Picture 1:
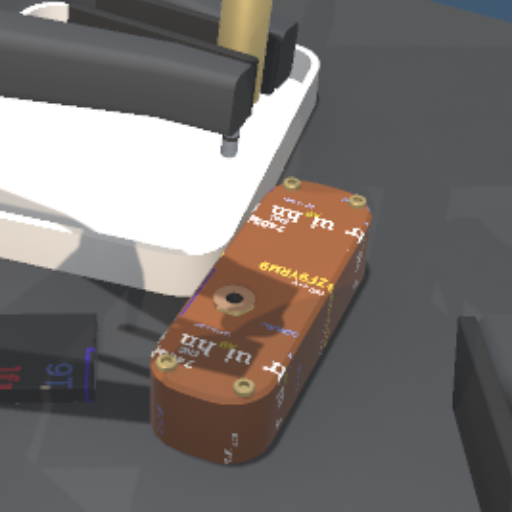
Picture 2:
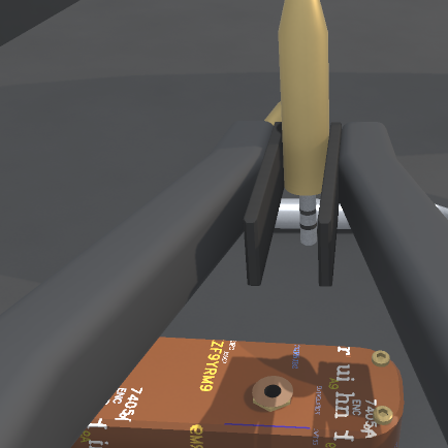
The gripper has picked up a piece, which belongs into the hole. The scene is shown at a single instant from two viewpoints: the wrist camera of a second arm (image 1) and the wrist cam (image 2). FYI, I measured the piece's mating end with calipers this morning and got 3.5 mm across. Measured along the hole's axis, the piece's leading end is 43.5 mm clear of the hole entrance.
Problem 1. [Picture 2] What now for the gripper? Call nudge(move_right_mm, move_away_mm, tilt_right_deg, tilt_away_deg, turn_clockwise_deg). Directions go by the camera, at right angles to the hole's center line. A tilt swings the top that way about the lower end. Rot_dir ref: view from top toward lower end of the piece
nudge(-7.1, 0.8, 3, -3, 0)
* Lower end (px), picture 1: [228, 155]
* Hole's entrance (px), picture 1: [234, 298]
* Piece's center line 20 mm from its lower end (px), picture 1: [239, 67]
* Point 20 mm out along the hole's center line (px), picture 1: [238, 229]
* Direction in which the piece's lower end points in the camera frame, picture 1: [-0.12, 0.79, 0.59]
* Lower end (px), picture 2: [308, 242]
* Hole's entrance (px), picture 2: [272, 391]
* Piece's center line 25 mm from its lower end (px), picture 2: [305, 136]
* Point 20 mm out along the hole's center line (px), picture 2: [274, 325]
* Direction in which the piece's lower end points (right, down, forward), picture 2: [0.00, 0.93, 0.37]
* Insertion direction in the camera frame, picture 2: [-0.07, 0.91, 0.41]
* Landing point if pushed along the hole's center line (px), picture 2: [302, 393]
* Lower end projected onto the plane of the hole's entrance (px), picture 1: [221, 315]
